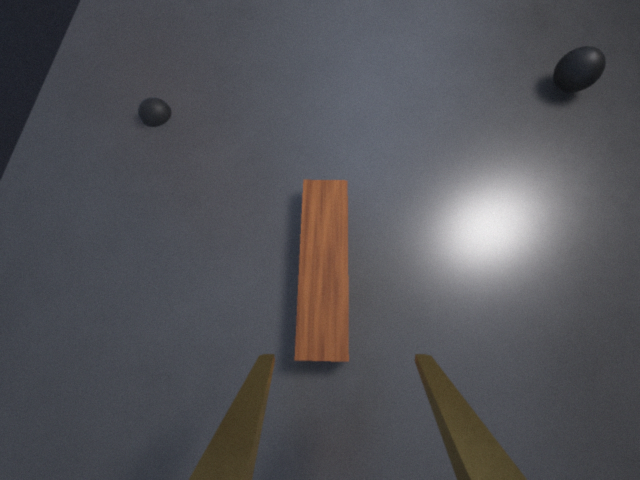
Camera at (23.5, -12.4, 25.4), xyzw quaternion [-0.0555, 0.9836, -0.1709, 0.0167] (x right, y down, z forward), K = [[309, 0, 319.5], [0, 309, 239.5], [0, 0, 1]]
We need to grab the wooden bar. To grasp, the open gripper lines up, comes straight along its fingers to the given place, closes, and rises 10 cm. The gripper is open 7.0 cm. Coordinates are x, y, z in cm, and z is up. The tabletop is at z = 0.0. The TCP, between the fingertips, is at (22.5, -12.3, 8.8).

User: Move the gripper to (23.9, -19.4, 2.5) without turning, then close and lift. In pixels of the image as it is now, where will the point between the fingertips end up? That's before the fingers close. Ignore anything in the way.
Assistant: (329, 254)

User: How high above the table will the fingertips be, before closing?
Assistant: 2.5 cm

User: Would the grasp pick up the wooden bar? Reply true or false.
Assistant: false

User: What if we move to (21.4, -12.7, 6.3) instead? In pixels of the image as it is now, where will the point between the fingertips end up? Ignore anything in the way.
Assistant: (361, 350)

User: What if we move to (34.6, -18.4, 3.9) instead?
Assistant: (183, 247)
